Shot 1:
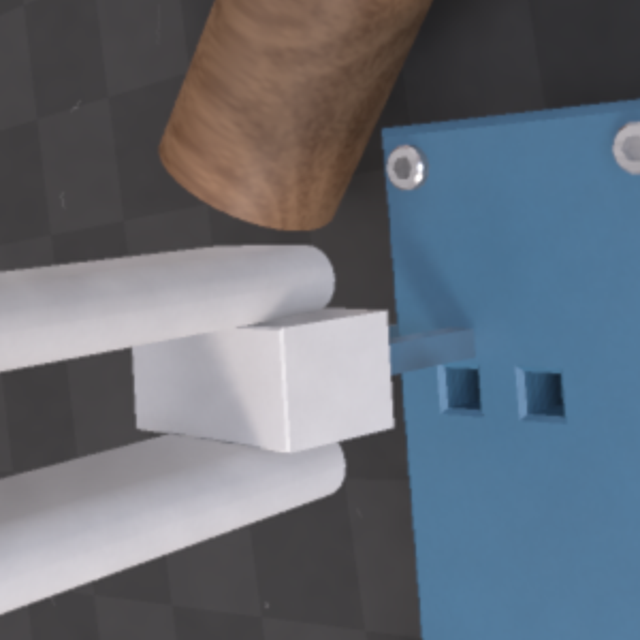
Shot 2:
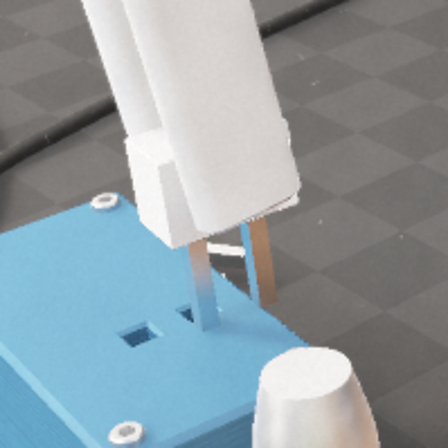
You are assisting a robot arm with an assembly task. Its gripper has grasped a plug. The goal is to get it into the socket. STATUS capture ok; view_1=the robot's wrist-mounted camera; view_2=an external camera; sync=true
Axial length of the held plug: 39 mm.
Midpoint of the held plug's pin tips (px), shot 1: [425, 339]
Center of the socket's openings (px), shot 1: [498, 391]
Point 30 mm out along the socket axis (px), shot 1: [333, 432]
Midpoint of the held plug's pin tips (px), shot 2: [236, 312]
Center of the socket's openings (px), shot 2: [169, 321]
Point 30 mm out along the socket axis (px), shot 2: [142, 180]
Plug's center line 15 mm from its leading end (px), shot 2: [225, 244]
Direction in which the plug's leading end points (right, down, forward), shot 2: [0.04, 0.88, 0.48]
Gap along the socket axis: 0.1 mm
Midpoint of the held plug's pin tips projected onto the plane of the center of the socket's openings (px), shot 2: [236, 313]
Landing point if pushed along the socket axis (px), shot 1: [425, 339]
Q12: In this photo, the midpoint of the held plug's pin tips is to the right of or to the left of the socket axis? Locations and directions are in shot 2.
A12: Right
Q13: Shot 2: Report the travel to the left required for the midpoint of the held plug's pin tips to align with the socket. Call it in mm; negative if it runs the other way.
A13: 12.3
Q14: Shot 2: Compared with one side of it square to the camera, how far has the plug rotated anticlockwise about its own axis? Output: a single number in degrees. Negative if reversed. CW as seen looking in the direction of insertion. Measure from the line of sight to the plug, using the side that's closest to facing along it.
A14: 23
